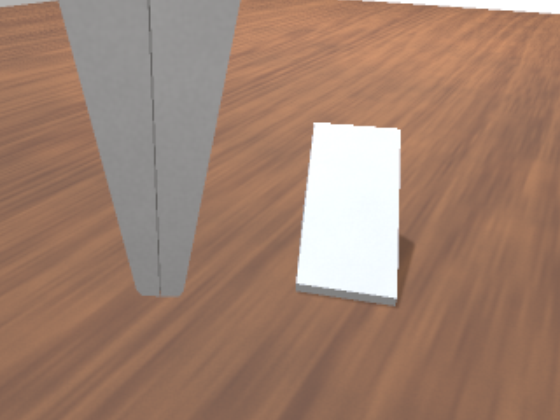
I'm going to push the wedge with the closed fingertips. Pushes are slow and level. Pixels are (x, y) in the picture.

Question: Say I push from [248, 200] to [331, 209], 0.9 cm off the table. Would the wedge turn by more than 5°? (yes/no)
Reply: yes
